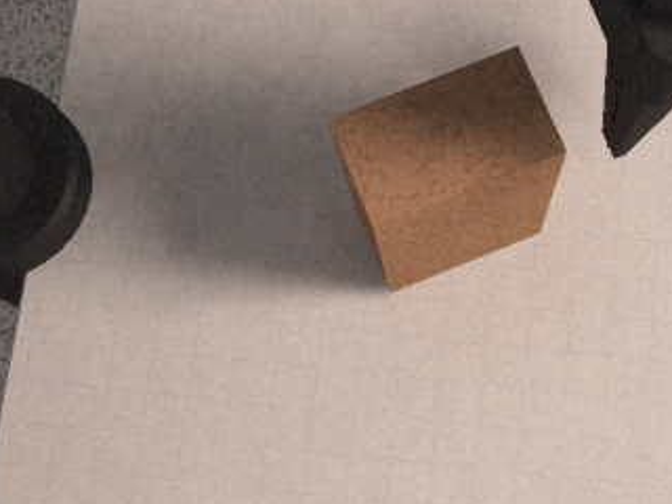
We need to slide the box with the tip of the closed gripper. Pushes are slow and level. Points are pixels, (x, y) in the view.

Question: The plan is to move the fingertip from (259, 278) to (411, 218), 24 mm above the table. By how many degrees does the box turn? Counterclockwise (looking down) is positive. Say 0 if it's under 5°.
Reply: 0
